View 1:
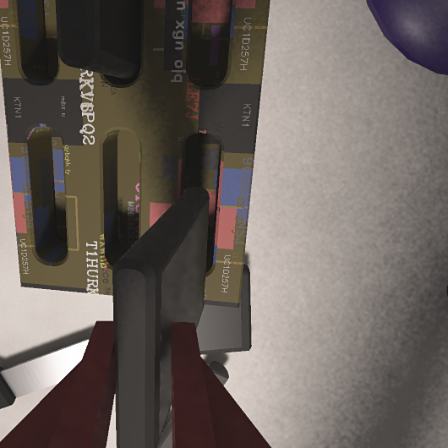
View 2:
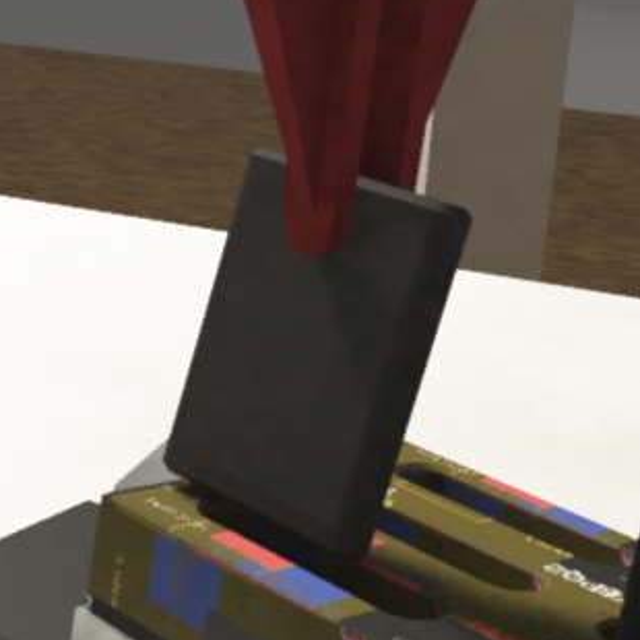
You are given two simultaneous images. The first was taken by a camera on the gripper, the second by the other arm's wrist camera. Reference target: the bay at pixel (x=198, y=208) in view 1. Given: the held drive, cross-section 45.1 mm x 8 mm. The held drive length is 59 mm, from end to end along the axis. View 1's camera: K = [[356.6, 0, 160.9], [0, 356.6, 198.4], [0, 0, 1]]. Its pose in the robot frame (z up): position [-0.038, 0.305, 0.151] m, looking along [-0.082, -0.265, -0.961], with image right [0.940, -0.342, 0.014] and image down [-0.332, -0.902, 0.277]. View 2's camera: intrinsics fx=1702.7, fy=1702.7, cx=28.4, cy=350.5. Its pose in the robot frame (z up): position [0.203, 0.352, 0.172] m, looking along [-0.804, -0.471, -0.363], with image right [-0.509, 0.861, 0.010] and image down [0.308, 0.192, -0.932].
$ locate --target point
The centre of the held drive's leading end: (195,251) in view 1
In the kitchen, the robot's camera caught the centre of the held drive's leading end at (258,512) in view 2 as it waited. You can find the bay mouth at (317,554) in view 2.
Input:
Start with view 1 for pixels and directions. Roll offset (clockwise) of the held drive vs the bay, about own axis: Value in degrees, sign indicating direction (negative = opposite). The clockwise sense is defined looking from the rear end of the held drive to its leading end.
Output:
-1
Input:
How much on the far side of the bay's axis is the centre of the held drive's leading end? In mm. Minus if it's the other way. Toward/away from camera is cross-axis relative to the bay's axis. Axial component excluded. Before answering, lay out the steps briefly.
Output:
View 1: leading end at (195,251), bay at (198,208)
View 2: leading end at (258,512), bay at (317,554)
Let g be the gap along the axis, d the offset away from view 1's camera, and s the offset to the right in view 1
s ≈ 0.5 mm
In view 1 it looks 14.2 mm out along the axis: 0.3 g + 0.95 d - 0.01 s = 14.2
In view 2 it looks 5.1 mm out along the axis: 0.93 g + 0.24 d - 0.28 s = 5.1
Solving: g = 1.9 mm, d = 14.3 mm
So: 14.3
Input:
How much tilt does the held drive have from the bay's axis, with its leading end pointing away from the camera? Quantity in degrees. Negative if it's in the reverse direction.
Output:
0
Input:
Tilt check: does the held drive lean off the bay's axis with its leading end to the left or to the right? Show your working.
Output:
Leading end at (195,251)
50 mm back along its center line: (148,343)
If it were straight, that would be at (186,352)
The difference has a component of 39.1 px to the left
At about 4.88 px/mm, that's 39.1 / 4.88 = 8.0 mm
Its rear end leans asin(8.0 / 50) = 9° that way, so its leading end points to the right
So: right
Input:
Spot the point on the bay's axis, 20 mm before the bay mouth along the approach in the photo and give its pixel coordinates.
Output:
(195,230)
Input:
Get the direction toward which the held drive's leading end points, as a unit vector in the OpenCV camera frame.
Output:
[0.29, -0.25, 0.93]
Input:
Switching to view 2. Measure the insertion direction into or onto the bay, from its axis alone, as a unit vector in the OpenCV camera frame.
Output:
[-0.12, 0.95, 0.28]
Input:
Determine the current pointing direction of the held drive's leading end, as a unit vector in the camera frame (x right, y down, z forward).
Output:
[-0.25, 0.95, 0.18]
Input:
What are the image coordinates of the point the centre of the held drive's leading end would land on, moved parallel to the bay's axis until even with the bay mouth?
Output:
(256,523)
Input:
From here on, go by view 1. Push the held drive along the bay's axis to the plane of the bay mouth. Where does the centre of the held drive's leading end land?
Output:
(195,248)
